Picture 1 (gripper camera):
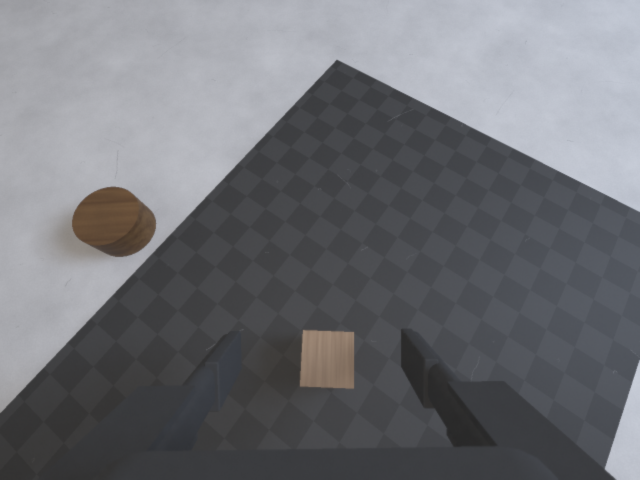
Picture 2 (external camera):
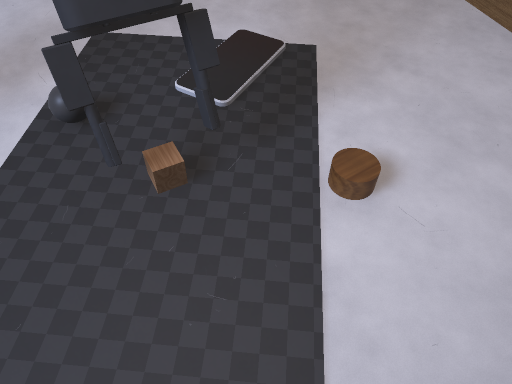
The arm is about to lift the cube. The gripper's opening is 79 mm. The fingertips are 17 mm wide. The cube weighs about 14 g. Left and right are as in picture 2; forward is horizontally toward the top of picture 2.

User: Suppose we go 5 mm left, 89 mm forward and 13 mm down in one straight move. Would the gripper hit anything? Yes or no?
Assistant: No
